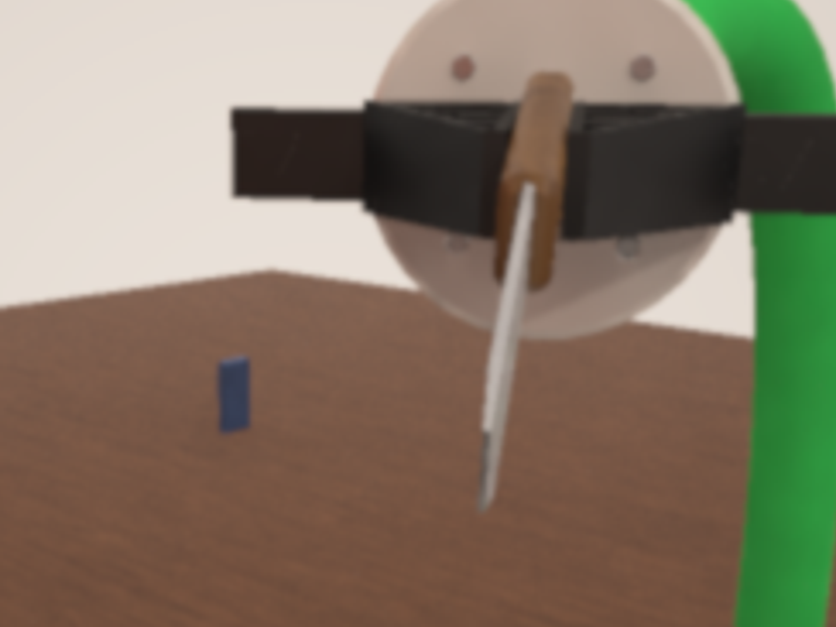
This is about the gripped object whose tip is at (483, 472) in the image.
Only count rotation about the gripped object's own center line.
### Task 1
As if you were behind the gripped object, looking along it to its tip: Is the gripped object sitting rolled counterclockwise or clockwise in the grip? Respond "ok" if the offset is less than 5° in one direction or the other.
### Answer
ok
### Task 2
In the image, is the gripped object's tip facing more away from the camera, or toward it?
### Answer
toward
